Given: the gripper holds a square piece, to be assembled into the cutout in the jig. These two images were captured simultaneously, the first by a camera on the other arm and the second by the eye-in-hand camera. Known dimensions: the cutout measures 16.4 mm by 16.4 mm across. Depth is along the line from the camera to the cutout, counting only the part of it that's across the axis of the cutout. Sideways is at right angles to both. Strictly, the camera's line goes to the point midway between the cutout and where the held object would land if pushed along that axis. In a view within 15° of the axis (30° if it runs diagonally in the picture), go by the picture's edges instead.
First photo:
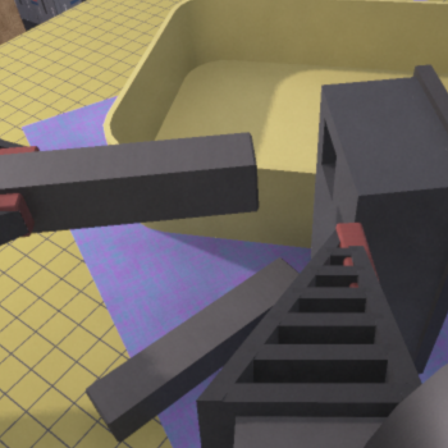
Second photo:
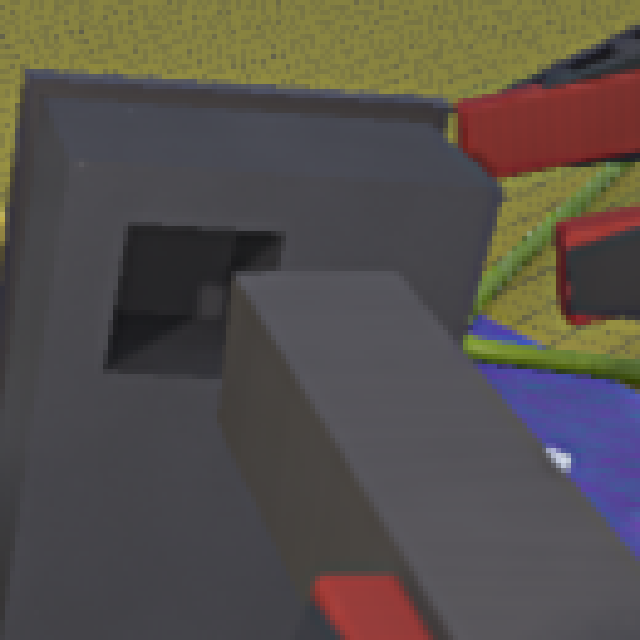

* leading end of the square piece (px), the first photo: (255, 171)
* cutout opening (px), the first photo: (328, 160)
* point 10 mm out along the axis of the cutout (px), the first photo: (292, 163)
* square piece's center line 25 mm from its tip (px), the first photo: (160, 180)
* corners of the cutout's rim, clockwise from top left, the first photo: (324, 118), (336, 155), (332, 202), (321, 164)
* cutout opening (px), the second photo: (192, 304)
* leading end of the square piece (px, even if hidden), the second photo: (302, 345)
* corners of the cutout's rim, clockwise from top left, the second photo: (127, 222), (285, 233), (254, 381), (103, 371)
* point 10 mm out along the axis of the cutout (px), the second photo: (209, 338)
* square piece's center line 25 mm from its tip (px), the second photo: (371, 454)
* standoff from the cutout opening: 20.8 mm
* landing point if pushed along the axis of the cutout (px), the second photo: (256, 273)
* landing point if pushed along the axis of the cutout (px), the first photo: (333, 164)
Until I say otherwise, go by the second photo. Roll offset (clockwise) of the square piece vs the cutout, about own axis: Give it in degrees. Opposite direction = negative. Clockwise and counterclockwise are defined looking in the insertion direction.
-5
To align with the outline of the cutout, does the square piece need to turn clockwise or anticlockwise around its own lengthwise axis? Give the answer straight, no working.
clockwise
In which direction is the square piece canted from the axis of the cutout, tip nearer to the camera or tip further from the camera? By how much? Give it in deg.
0°
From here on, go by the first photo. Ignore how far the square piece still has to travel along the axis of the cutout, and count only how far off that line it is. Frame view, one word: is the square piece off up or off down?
down
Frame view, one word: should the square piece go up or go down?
up
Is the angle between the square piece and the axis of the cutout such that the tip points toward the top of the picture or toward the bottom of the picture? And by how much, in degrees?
0°
